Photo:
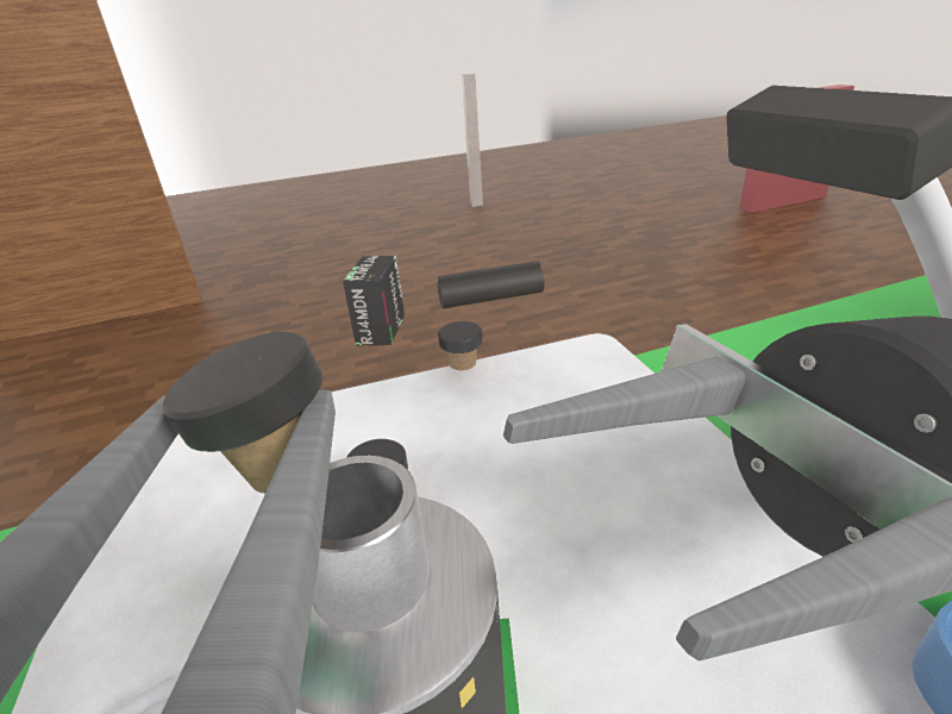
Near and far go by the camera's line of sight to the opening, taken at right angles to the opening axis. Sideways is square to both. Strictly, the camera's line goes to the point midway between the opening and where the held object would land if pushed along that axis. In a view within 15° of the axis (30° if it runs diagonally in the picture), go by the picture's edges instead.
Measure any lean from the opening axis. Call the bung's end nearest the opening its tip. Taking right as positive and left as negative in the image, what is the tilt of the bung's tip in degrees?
11°

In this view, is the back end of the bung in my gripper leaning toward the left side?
Yes

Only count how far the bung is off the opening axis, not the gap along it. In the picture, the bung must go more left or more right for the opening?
More right

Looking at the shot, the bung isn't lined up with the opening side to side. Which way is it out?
Left

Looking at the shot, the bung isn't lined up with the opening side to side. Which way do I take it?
Right

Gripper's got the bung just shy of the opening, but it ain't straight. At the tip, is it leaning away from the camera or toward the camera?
Toward

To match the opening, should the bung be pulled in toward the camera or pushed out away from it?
Pulled in
